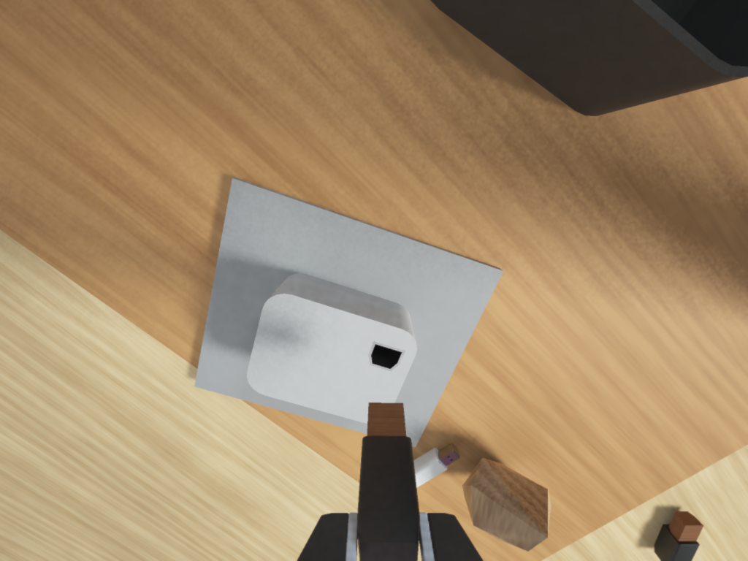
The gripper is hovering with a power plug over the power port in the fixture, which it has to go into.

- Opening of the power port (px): (385, 357)
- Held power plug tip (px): (385, 412)
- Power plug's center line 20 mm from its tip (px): (386, 460)
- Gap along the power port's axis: 34.8 mm
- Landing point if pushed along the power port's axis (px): (383, 360)
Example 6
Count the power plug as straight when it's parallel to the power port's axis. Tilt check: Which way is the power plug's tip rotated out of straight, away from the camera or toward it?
The tip is rotated 2.0° toward the camera.
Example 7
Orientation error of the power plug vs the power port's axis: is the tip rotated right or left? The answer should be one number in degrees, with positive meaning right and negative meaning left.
0.7
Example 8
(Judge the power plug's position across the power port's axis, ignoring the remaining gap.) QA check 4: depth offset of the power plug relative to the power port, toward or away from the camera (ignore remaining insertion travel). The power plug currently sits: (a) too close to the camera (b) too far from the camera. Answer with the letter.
b
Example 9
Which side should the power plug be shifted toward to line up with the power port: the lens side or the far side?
the lens side
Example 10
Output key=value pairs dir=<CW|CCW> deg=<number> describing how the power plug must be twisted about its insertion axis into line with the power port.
dir=CW deg=18.8
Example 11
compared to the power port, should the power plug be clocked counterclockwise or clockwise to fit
clockwise
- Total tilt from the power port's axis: 2.1°
